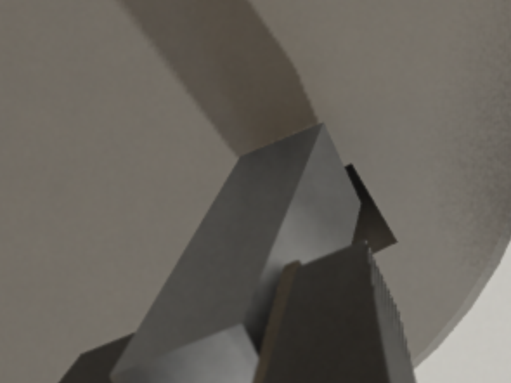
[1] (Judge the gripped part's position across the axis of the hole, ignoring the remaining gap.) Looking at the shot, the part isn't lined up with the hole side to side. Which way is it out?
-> Left

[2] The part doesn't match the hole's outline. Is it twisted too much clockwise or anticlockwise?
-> clockwise

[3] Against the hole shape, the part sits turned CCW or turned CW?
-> CW

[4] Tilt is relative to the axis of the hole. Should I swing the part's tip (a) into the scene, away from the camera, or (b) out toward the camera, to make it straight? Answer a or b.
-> b

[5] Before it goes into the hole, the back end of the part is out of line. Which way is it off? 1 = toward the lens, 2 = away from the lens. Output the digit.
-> 1

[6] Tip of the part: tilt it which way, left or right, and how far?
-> 5° to the left

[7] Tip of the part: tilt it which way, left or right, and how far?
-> 5° to the left

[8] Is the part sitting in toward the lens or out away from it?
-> in
